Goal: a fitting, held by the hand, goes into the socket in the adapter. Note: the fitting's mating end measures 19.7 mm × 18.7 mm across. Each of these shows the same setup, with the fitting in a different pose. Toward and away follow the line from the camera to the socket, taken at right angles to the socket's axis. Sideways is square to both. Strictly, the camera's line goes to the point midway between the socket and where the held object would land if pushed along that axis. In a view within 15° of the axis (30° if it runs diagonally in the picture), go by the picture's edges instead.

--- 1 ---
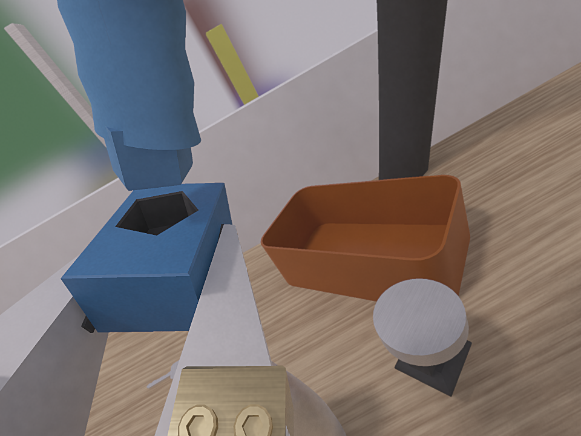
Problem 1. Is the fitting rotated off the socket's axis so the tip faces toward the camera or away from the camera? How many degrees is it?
toward, 2°

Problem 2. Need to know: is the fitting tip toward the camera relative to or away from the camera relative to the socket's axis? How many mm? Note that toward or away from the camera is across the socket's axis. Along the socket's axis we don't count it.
0 mm
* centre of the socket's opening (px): (158, 211)

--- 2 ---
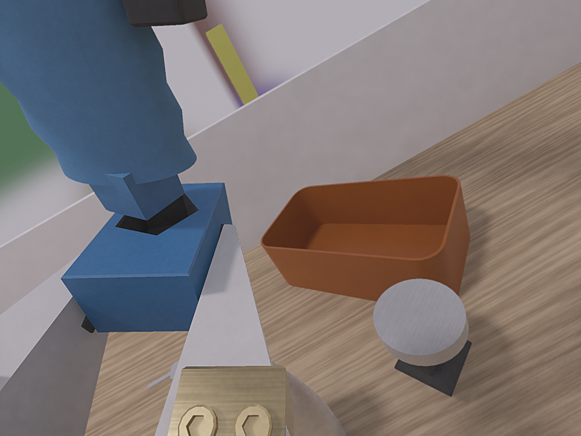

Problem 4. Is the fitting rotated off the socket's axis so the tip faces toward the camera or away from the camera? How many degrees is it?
away, 9°

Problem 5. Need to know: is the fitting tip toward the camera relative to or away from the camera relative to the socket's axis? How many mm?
away, 2 mm

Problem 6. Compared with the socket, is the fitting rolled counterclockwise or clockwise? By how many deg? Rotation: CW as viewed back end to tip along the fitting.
0°
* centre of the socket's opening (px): (158, 211)

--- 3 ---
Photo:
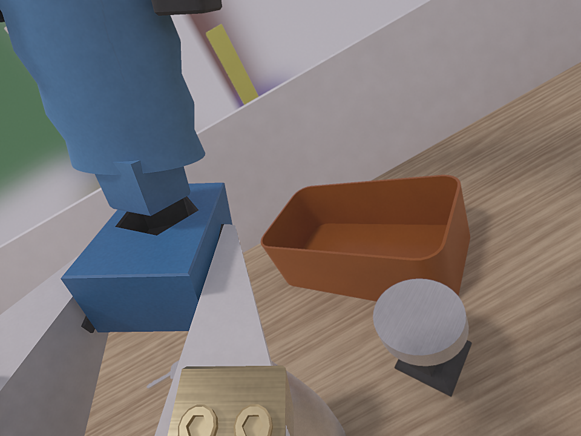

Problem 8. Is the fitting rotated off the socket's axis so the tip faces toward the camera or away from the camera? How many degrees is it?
0°

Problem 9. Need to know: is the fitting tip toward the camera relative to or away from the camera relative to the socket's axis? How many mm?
0 mm

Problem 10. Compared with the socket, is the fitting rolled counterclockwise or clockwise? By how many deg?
0°
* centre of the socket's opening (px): (158, 211)

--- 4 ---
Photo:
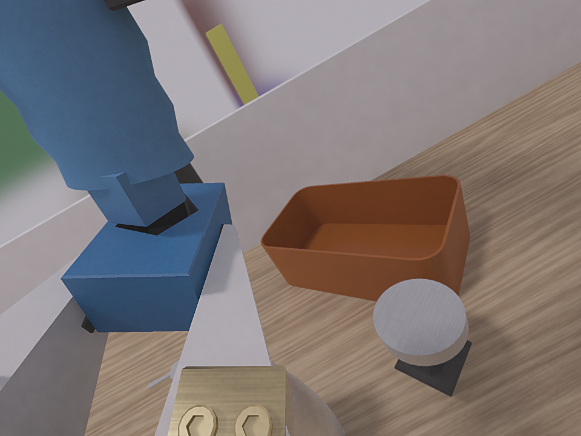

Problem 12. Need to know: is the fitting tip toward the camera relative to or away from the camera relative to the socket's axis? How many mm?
toward, 2 mm

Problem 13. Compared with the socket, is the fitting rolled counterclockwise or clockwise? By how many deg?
clockwise, 1°
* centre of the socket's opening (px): (158, 211)

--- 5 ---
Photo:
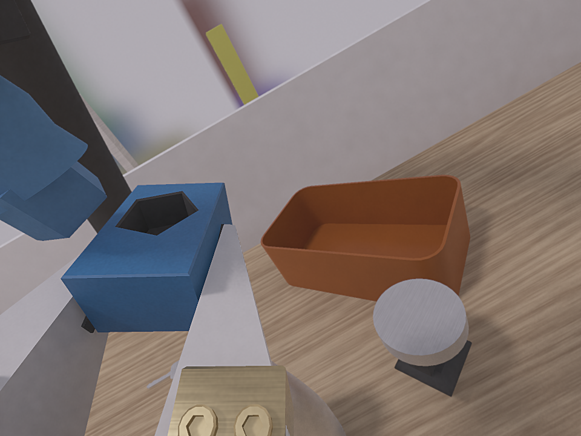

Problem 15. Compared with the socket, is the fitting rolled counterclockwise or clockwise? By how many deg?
counterclockwise, 2°
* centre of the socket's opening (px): (158, 211)

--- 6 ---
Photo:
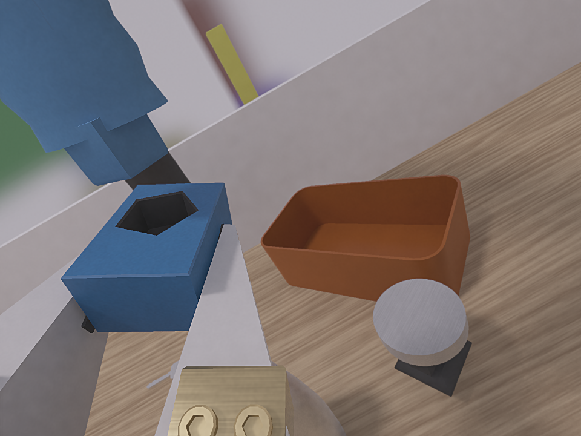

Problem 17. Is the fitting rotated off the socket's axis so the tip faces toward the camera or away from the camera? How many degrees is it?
toward, 9°

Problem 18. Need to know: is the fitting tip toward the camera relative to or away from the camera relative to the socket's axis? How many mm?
away, 4 mm

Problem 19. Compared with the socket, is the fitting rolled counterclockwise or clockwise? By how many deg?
counterclockwise, 5°
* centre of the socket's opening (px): (158, 211)

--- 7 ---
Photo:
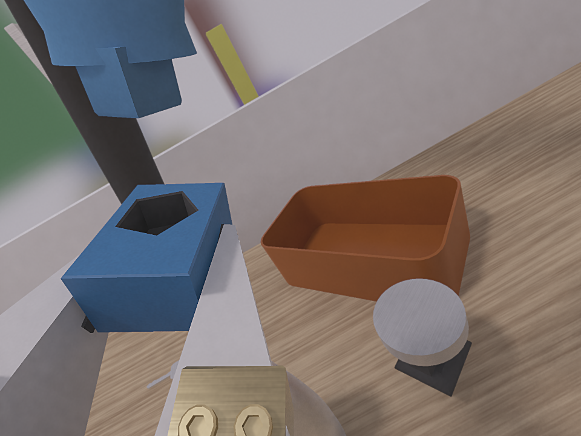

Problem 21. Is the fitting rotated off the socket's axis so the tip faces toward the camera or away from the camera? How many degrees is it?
0°

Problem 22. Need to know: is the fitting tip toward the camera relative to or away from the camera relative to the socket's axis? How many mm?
away, 7 mm

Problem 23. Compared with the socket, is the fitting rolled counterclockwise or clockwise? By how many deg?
counterclockwise, 1°
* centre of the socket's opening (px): (158, 211)

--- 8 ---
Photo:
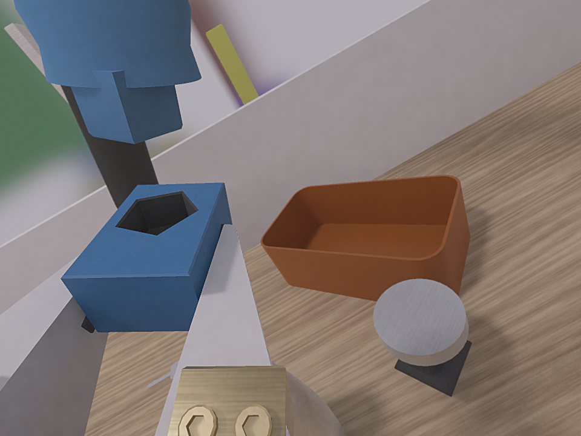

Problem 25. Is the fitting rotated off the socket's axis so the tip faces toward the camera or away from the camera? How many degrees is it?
away, 1°

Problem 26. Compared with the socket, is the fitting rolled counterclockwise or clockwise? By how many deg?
clockwise, 2°
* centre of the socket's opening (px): (158, 211)
